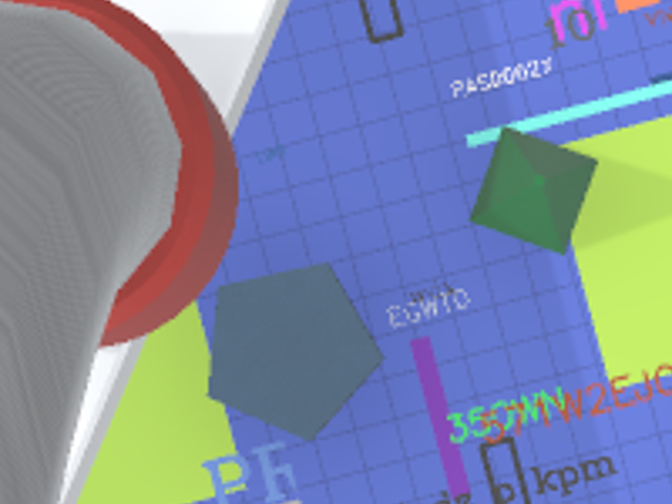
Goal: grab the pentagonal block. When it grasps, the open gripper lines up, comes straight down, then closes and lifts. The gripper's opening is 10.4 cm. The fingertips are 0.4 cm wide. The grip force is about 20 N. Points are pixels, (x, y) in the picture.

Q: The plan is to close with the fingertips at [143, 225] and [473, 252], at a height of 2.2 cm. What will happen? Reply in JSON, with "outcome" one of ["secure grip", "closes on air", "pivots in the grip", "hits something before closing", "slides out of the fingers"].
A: {"outcome": "closes on air"}
